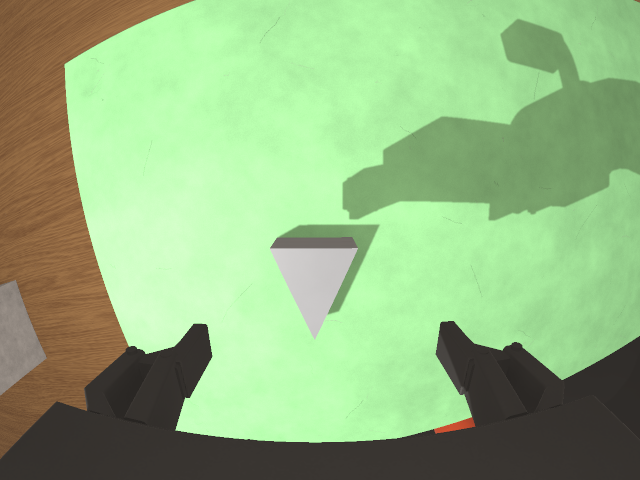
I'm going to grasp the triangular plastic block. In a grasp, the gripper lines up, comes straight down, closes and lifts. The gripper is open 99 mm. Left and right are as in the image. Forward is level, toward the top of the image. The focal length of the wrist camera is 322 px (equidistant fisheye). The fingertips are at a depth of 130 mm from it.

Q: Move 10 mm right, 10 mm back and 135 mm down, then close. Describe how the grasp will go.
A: It's held firmly, and lifts cleanly.

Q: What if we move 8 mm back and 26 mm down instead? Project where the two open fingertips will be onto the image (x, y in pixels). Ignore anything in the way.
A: (227, 331) and (419, 329)

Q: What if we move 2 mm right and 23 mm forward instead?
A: (208, 293) and (448, 290)
